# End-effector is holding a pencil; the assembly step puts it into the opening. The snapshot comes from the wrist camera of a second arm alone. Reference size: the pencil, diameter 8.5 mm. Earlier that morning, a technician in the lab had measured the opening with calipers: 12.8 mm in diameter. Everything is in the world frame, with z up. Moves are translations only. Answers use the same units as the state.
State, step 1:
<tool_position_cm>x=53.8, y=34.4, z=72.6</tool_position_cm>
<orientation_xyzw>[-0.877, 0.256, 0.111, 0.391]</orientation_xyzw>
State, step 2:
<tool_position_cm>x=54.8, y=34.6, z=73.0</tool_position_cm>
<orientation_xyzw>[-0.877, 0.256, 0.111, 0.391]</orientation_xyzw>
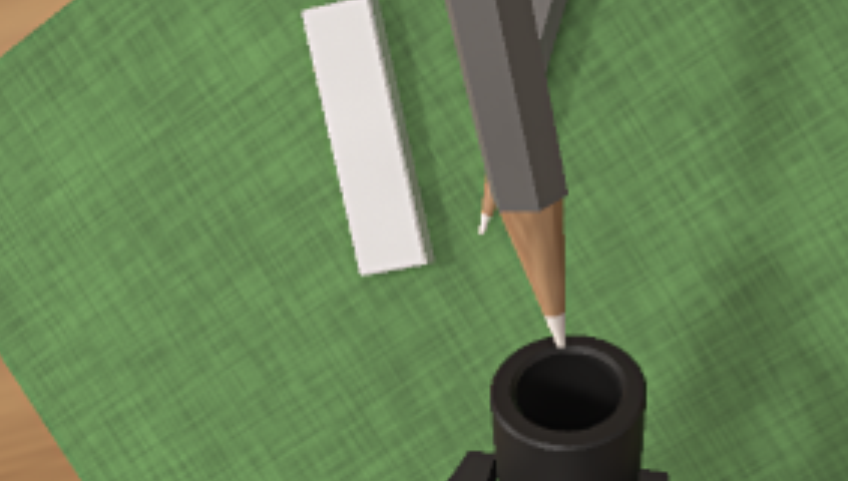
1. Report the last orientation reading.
[-0.877, 0.256, 0.111, 0.391]

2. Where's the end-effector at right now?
x=54.8, y=34.6, z=73.0
